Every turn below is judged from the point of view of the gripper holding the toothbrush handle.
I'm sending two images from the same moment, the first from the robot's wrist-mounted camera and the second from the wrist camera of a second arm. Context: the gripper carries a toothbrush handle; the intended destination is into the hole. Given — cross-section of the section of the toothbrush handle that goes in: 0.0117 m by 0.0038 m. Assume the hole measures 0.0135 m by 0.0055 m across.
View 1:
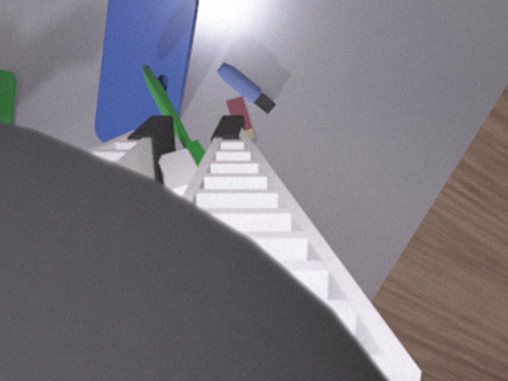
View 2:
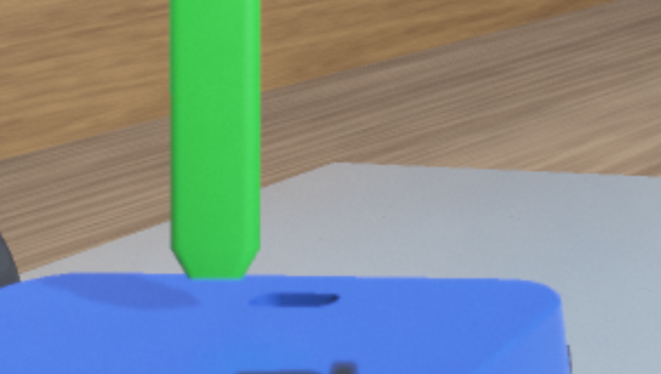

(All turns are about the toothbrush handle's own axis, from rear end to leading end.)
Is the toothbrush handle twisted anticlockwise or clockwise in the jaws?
anticlockwise
